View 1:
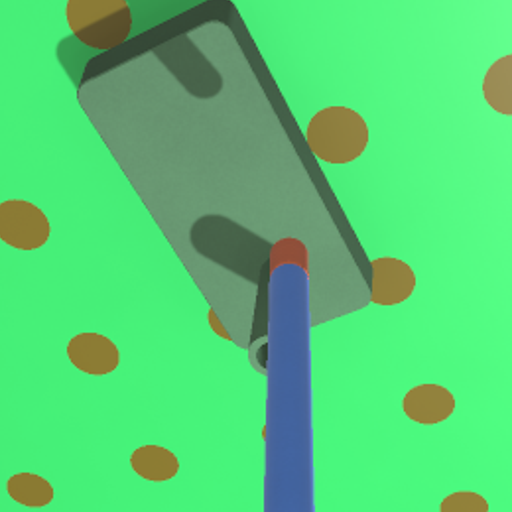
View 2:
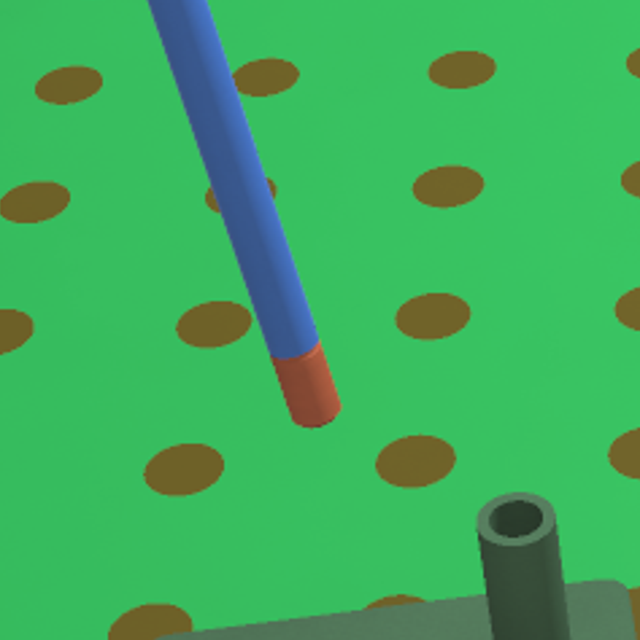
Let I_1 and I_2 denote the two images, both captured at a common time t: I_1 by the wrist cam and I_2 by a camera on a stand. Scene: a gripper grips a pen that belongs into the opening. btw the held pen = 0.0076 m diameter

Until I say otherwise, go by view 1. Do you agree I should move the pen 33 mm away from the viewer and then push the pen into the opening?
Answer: Not yet. Swing the pen's tail end 3.0° to the left and 11.0° away from the viewer, pivoting on its leading end. Then make that move, and guide it straight in.
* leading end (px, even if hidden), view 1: [289, 253]
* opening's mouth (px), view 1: [274, 356]
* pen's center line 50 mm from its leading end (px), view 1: [289, 376]
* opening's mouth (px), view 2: [515, 518]
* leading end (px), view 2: [318, 417]
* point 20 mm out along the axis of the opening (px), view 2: [502, 415]
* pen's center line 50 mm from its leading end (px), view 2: [218, 121]
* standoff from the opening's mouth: 9 mm
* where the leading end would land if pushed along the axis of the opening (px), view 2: [326, 460]
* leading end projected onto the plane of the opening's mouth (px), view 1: [292, 229]

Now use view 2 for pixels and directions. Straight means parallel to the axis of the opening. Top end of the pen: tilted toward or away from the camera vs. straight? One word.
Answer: away

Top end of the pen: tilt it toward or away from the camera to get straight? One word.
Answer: toward
